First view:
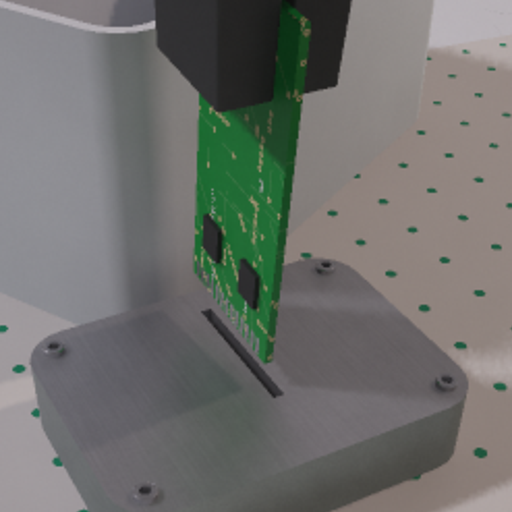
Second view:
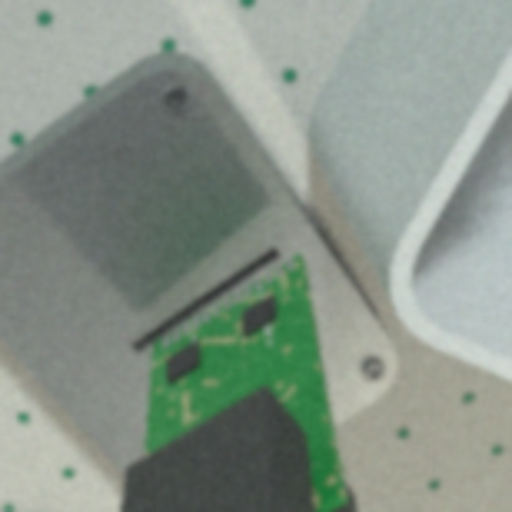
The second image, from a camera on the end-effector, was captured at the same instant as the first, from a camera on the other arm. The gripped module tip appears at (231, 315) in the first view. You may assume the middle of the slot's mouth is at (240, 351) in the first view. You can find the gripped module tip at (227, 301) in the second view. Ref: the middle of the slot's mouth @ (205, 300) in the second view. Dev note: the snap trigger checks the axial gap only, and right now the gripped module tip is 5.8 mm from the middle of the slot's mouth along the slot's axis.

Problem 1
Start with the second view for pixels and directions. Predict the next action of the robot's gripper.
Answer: Swing the gripped module's back end 5 deg right and 3 deg closer to the camera, pivoting on its tip. Move the gripped module 4 mm left and 2 mm farther from the camera. Then guide it straight in.
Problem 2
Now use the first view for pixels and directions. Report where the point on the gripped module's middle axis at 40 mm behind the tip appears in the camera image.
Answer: (244, 122)
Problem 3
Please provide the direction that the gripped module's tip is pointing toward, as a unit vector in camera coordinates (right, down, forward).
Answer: [-0.07, 0.67, 0.74]
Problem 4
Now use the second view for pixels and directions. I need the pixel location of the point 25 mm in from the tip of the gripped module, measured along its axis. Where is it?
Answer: (230, 383)
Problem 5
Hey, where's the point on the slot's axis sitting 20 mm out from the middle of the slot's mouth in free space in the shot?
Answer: (214, 354)
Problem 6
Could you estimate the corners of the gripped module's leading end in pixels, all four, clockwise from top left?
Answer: (152, 343), (300, 251), (305, 259), (158, 350)
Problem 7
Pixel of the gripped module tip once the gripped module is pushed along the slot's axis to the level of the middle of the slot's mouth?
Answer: (224, 287)
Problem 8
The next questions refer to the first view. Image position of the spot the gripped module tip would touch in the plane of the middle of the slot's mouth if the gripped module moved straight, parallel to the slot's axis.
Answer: (231, 339)
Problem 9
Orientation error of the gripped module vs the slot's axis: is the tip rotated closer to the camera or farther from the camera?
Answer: farther
